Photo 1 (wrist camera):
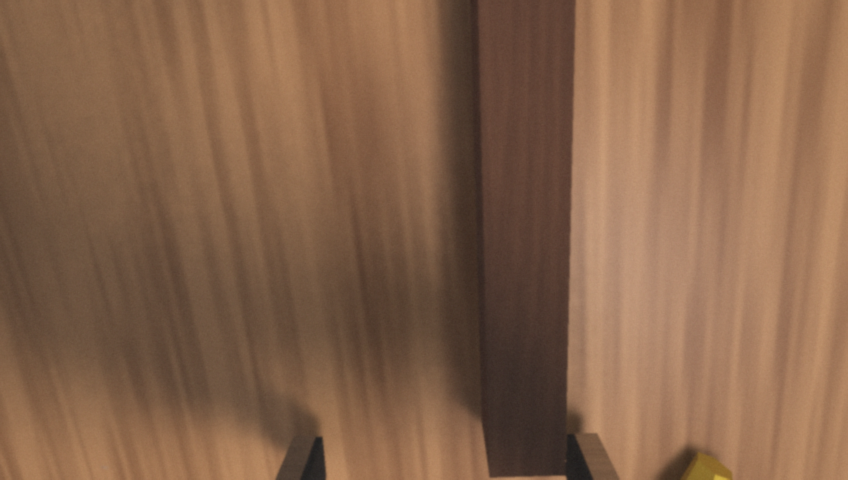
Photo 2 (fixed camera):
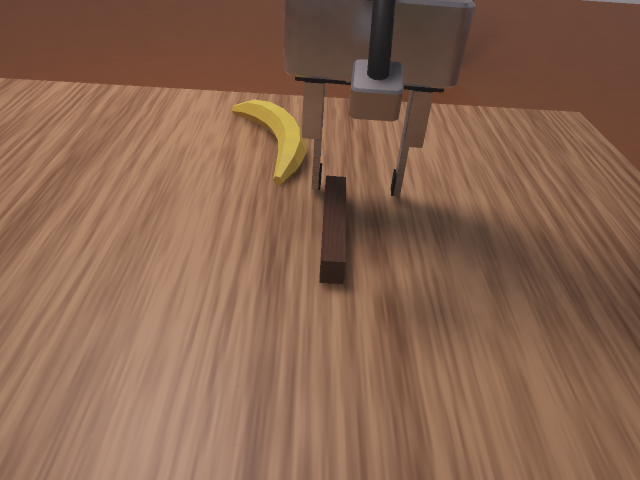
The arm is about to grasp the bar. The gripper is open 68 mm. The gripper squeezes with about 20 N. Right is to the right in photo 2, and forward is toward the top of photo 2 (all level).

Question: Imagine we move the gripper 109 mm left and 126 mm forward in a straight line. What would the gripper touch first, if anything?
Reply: The banana
